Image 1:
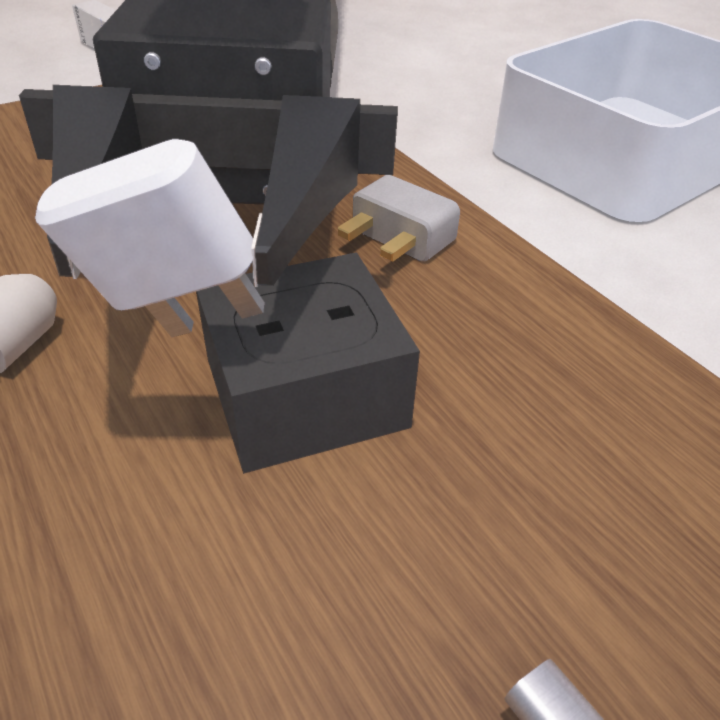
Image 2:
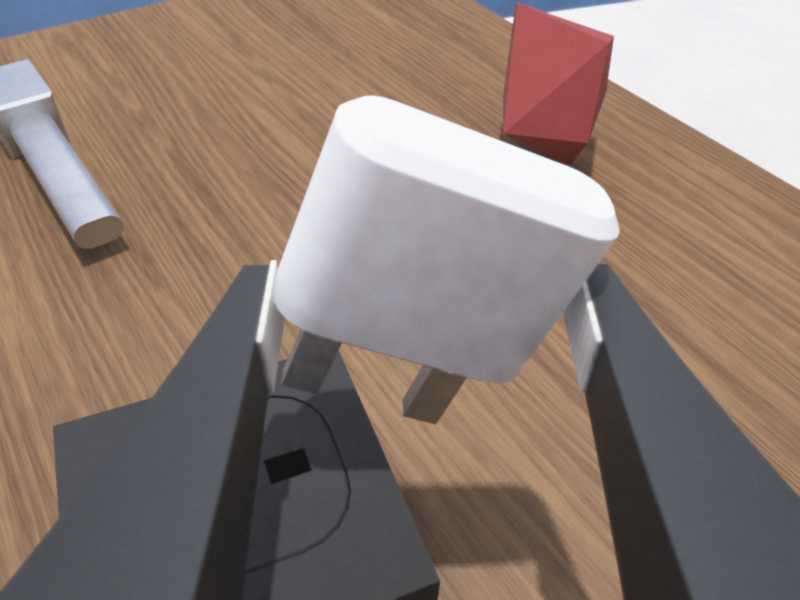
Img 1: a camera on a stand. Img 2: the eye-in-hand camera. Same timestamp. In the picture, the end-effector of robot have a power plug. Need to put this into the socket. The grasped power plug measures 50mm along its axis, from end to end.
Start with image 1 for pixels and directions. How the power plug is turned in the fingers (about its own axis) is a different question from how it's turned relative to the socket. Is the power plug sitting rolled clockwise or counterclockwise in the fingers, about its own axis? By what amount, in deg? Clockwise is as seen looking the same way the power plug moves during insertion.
Counterclockwise, 1 degree

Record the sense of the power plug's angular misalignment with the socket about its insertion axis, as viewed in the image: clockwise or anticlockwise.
clockwise

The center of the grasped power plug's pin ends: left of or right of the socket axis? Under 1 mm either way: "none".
Left

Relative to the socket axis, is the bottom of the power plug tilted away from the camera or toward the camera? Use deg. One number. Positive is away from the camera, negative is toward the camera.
3

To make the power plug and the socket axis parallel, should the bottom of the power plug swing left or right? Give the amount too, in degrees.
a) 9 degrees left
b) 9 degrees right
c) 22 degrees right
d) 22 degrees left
d

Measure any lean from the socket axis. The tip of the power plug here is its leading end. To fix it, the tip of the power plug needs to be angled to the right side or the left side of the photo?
It needs to be angled to the left side.

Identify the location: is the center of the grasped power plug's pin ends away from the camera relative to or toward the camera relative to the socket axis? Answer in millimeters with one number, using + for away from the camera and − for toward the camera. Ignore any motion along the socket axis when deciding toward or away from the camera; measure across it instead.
-7.8

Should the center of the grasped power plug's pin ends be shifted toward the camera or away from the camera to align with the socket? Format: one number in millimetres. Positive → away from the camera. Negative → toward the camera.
7.8
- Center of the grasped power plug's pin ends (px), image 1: [218, 321]
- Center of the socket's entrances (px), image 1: [305, 320]
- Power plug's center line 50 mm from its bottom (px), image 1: [109, 176]
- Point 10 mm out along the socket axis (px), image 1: [304, 293]
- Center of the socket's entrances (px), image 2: [225, 486]
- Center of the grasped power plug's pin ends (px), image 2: [360, 398]
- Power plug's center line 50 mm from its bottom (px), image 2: [489, 158]
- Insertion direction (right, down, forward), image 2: [-0.01, 0.70, 0.71]
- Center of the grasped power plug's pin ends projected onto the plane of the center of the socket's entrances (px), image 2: [361, 427]
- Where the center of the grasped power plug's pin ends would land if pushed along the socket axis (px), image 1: [222, 345]

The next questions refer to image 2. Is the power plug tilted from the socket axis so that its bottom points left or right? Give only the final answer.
Left

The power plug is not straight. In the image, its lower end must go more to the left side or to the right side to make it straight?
right
